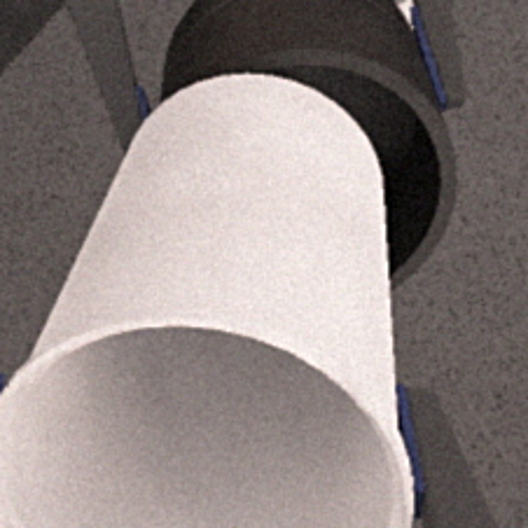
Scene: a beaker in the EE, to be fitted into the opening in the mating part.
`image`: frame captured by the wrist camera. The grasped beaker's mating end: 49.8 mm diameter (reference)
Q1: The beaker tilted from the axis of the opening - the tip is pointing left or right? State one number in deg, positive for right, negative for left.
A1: 6
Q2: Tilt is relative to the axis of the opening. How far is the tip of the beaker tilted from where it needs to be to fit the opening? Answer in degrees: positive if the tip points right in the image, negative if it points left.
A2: +6°
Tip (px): x=251, y=194
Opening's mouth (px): x=303, y=191
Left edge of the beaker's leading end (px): x=124, y=198
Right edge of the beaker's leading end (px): x=382, y=191
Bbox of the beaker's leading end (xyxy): [124, 74, 382, 303]
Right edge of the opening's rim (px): x=441, y=181
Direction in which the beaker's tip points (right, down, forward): [0.14, -0.52, 0.84]
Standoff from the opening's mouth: 2.9 mm
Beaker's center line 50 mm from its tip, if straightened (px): x=257, y=347
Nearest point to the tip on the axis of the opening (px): x=304, y=199
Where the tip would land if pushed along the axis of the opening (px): x=251, y=187
